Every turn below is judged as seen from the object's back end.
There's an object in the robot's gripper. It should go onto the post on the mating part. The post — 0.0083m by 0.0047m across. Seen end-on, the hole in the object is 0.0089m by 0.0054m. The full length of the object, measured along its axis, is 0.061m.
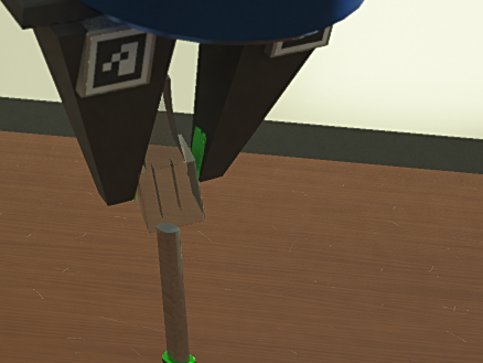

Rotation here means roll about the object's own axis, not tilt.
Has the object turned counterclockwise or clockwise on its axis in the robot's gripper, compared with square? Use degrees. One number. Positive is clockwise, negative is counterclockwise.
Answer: 19
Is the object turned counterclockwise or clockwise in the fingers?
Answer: Clockwise
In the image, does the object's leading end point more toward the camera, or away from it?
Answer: Away
